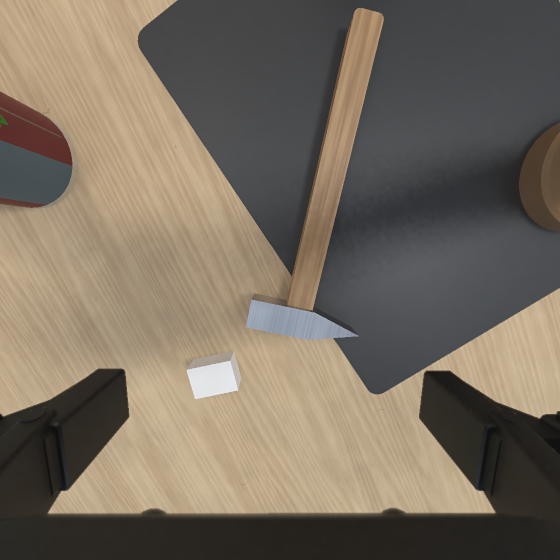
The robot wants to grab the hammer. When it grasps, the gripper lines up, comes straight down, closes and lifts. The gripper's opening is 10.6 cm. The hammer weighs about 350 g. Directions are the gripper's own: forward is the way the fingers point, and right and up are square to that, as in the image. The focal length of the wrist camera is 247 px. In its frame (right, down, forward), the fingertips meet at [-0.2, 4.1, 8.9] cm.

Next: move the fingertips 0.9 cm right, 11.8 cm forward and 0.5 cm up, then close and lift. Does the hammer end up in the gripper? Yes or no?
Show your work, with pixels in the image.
Open fingertips: [223, 300] and [350, 302]
Their height above the table: 1.2 cm
Way in: clear.
The fingers overlap it by 1.1 cm from their tips.
Width at the pads: 5.5 cm
Once gripped, the pads press on it about 15° from head-on.
Weight: about 350 g
Center of mass: [297, 300], 1.1 cm horizontally from the middle of where it's gripped
The pads can hold that.
Answer: Yes

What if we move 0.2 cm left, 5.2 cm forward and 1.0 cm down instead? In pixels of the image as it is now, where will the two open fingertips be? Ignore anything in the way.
[180, 354] and [363, 355]

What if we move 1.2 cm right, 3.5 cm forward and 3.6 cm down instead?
[196, 414] and [397, 415]
